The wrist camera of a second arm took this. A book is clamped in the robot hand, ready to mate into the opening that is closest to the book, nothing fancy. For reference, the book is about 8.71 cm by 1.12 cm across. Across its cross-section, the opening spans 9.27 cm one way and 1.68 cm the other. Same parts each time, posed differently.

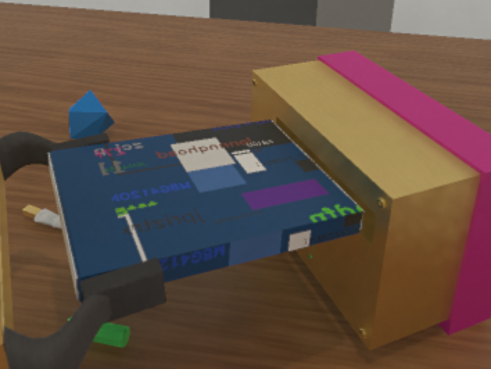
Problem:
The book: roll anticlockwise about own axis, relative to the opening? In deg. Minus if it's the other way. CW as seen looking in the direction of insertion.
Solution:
1
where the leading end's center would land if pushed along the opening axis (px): (318, 166)
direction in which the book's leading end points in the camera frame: [0.91, -0.09, 0.40]

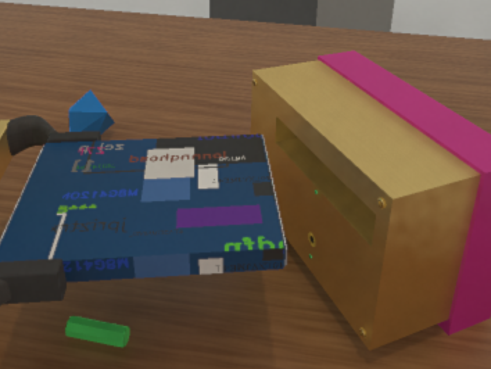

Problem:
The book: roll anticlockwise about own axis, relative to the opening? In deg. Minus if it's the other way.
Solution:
-1
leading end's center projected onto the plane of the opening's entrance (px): (318, 180)
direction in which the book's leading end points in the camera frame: [1.00, -0.03, 0.08]

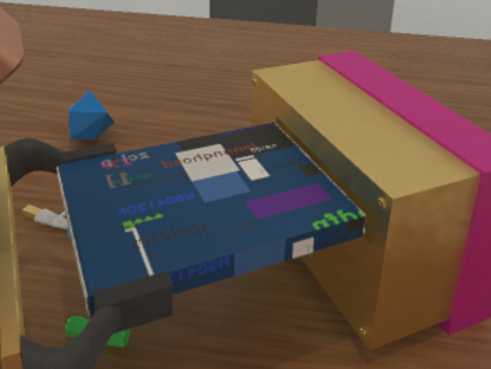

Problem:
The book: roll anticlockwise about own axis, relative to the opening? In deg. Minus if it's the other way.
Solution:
0
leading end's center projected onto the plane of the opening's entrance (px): (316, 171)
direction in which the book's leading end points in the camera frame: [0.91, -0.14, 0.38]

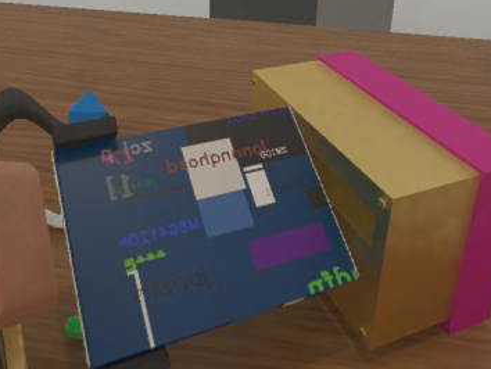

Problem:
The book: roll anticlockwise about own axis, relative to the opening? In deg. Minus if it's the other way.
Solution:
-34
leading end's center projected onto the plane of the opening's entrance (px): (324, 188)
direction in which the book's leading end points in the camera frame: [0.91, -0.14, 0.38]
